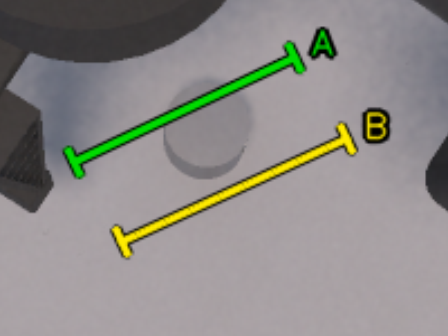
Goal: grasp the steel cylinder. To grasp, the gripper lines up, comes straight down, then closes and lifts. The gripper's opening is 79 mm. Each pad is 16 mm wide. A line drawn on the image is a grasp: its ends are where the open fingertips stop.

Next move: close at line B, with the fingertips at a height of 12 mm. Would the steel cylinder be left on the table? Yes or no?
Yes
